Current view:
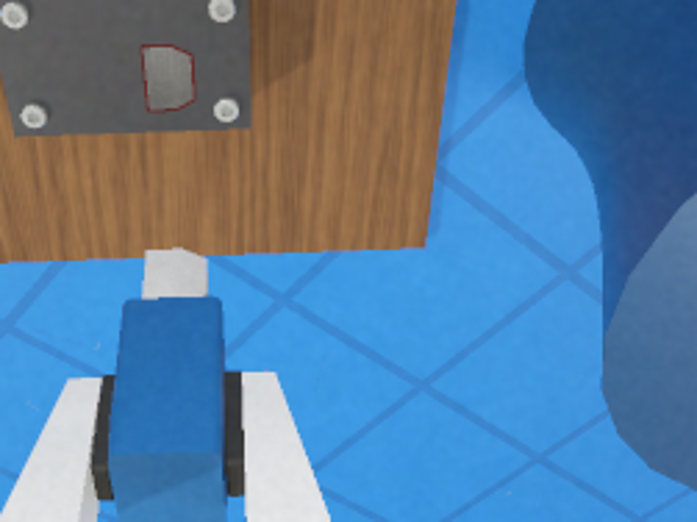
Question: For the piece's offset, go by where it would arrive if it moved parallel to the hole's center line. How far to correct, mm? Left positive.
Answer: 4.2 mm
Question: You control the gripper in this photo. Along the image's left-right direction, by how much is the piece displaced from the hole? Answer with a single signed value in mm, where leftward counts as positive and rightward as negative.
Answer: -4.2 mm
